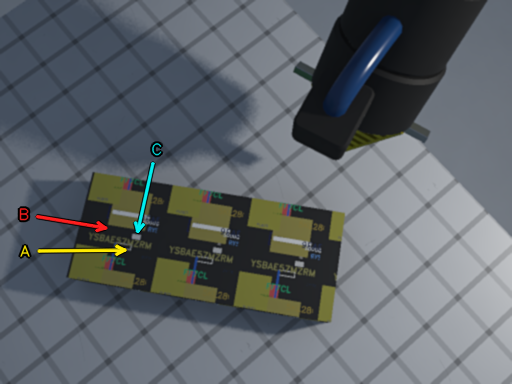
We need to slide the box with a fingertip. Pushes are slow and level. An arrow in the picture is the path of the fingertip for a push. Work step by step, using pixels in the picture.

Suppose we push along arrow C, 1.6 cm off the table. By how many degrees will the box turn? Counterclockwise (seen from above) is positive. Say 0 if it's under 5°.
Center of mass: [209, 247]
Path: [152, 163] to [137, 231]
Looking along the push, its line passes 5.9 cm right of the center of mass.
Pushing on the right turns it counterclockwise.
Answer: 20
